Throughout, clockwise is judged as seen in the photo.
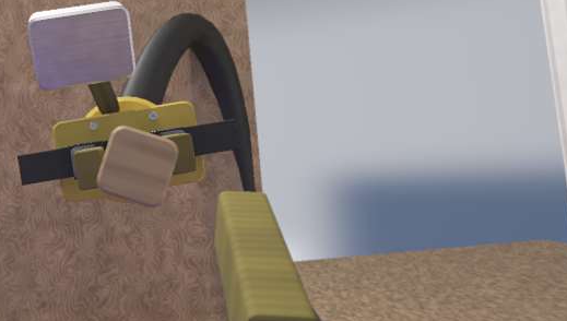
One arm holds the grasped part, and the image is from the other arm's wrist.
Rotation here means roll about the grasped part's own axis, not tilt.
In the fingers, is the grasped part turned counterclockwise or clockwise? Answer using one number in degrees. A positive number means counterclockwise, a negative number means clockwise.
-27
